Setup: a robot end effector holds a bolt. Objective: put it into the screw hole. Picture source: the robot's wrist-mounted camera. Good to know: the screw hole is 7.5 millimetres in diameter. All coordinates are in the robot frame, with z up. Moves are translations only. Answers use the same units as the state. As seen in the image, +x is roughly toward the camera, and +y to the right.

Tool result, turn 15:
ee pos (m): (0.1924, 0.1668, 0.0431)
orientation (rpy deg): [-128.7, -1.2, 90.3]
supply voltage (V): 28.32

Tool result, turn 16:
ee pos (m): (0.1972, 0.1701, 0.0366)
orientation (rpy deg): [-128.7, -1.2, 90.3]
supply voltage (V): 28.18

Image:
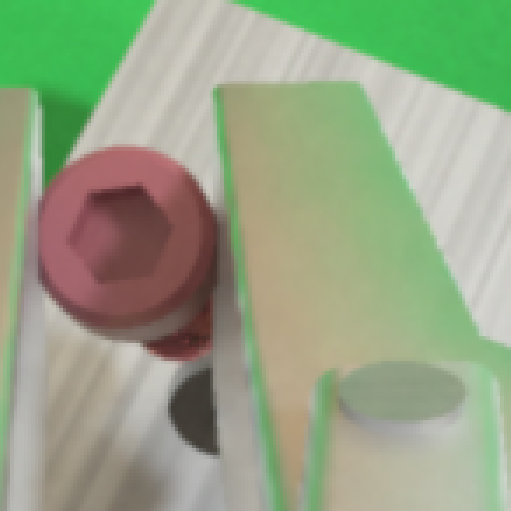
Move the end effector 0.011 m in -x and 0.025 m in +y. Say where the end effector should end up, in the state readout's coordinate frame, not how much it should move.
(0.1862, 0.1951, 0.0366)

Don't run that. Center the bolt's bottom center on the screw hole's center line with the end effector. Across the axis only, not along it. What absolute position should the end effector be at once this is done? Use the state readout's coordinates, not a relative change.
(0.1992, 0.1733, 0.0366)

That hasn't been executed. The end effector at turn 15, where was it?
(0.1924, 0.1668, 0.0431)

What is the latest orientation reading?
[-128.7, -1.2, 90.3]
